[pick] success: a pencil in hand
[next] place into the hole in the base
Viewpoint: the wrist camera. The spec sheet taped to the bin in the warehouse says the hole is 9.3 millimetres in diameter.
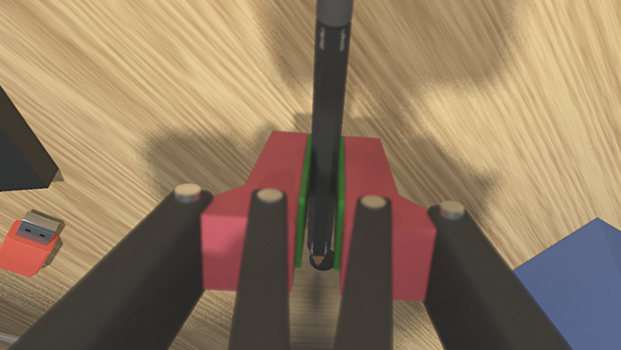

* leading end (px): [317, 265]
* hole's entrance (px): [323, 258]
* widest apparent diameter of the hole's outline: 28 px
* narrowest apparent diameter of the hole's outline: 23 px
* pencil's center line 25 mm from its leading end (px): [320, 218]
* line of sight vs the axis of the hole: 35°
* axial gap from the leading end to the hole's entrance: 2.1 mm
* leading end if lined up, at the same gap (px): [323, 255]
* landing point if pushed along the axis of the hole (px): [317, 269]
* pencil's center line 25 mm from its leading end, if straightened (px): [321, 215]
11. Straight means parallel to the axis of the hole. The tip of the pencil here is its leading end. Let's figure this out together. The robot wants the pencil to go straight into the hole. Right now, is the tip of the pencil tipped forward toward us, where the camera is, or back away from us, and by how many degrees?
Back away from us, 2 degrees.
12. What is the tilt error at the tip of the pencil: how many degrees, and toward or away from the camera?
2° away from the camera
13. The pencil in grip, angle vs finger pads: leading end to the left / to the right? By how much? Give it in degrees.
0°
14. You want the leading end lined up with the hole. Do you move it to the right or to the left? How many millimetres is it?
1.6 mm right
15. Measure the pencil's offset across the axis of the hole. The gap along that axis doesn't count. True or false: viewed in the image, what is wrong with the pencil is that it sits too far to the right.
False
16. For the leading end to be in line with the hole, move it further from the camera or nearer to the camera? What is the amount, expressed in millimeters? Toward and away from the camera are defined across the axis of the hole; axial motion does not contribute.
4.2 mm further
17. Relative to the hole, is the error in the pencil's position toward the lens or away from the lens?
Toward the lens
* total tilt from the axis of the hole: 2°
